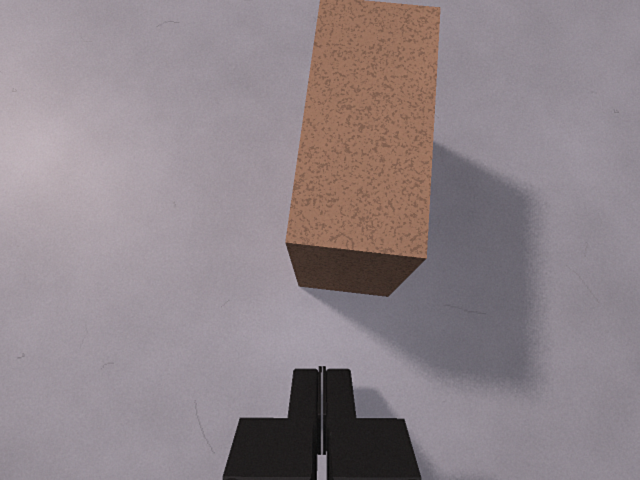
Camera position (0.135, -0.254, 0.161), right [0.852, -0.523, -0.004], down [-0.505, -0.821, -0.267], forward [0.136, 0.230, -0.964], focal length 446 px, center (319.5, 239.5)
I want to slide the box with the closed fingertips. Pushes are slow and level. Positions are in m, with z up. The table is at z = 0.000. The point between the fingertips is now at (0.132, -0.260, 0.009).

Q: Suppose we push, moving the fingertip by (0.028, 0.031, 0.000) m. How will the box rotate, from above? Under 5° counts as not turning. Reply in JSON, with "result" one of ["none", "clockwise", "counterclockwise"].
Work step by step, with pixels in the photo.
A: The push goes from (322, 383) to (343, 261).
In the photo, it goes mostly up.
The center of mass is at (359, 167). Projected to the push's height, it's at (354, 193).
The push's line passes through the center of mass.
Pushing up, through the center of mass, slides it with almost no turn.
Answer: {"result": "none"}
